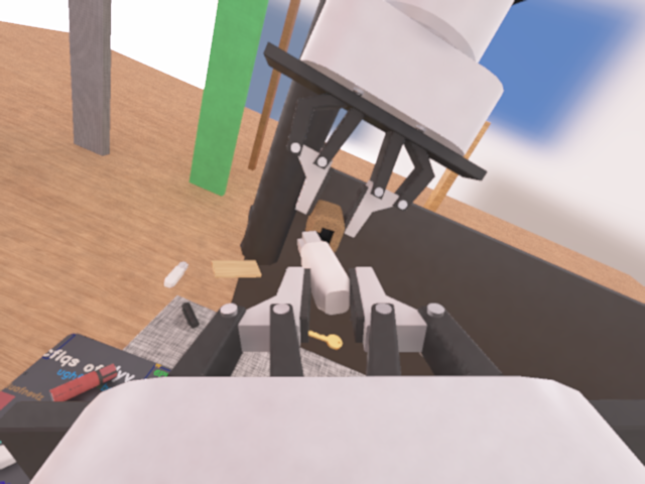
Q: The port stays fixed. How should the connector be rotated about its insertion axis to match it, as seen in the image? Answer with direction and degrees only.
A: clockwise 18 degrees
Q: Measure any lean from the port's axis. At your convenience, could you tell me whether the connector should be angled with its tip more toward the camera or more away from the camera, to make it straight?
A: Toward
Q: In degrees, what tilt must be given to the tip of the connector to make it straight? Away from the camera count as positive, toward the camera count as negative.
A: -3°
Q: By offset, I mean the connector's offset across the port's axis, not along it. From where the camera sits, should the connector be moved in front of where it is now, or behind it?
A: behind
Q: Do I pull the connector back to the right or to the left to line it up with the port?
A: right
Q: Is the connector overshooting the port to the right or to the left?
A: left
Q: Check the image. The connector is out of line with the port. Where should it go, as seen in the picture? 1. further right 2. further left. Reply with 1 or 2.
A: 1
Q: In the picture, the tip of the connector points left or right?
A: left
